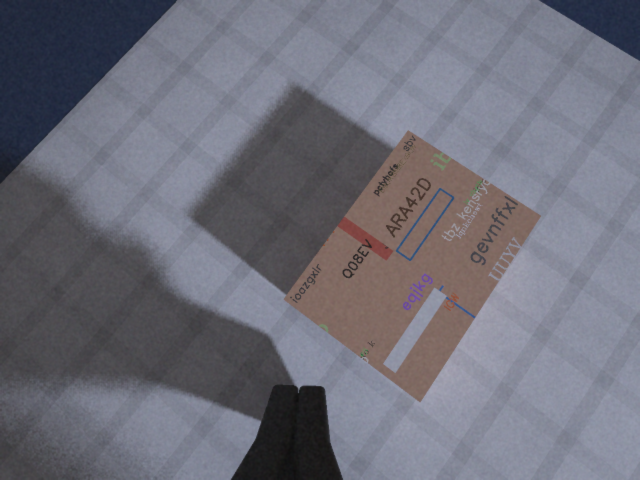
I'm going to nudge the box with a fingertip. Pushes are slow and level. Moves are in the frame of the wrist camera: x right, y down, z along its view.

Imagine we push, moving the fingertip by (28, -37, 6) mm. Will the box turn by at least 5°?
No

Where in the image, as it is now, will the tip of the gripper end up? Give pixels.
(375, 303)

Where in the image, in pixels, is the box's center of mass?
(404, 261)
